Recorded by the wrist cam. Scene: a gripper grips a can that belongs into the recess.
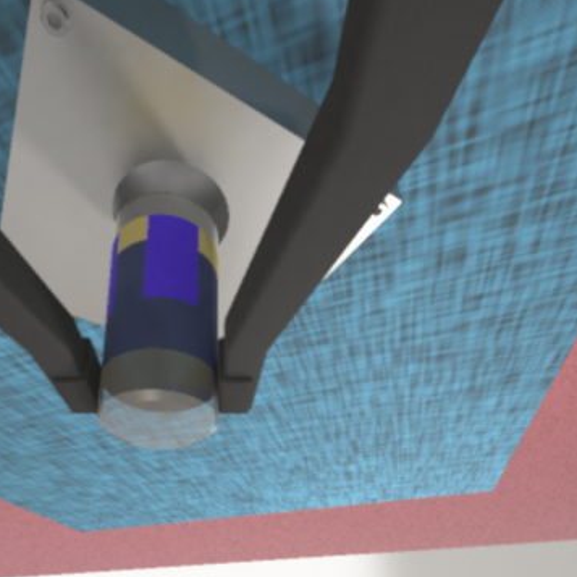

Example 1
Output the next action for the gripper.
It's lined up and straight, so guide it straight in.
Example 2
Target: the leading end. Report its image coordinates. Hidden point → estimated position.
(166, 235)
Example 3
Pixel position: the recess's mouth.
(171, 217)
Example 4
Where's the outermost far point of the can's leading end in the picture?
(165, 270)
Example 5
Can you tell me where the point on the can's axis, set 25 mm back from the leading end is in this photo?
(164, 295)
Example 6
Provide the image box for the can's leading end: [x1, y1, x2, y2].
[120, 193, 211, 270]
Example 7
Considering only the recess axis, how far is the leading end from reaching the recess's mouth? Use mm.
8 mm
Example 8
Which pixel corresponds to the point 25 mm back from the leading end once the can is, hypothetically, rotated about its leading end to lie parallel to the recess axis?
(164, 295)
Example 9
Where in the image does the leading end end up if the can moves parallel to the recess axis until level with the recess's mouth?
(167, 217)
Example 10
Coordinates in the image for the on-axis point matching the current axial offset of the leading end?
(170, 235)
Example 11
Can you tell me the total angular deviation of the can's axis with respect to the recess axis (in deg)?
0
